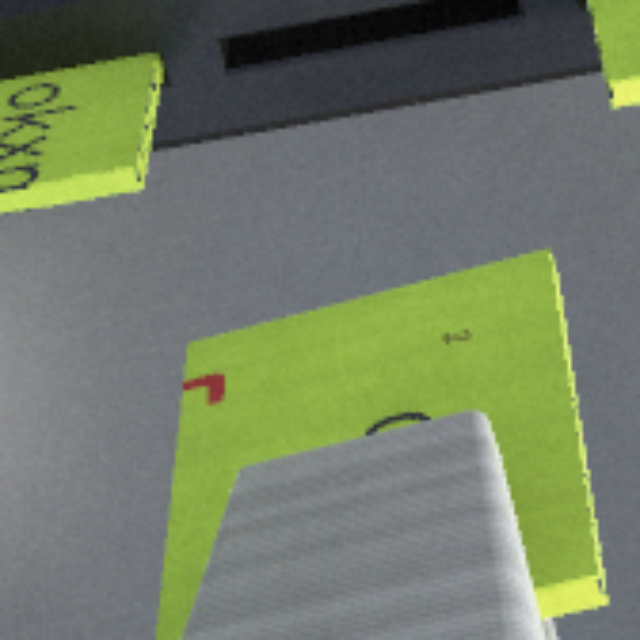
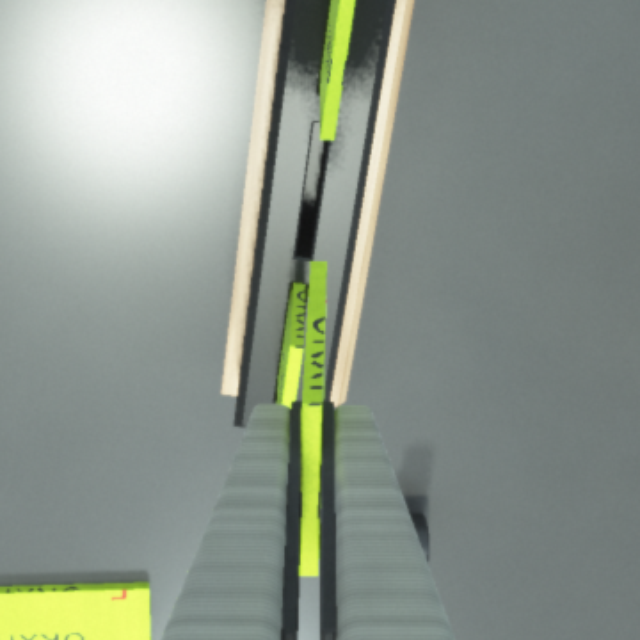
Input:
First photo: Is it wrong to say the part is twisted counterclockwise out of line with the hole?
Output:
No
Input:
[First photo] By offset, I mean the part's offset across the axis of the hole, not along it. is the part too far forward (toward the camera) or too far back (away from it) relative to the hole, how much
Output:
too far forward, 1.1 mm
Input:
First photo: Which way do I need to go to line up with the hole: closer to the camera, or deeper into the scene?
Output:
Deeper into the scene.
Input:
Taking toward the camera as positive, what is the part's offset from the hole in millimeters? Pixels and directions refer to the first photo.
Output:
1.1 mm
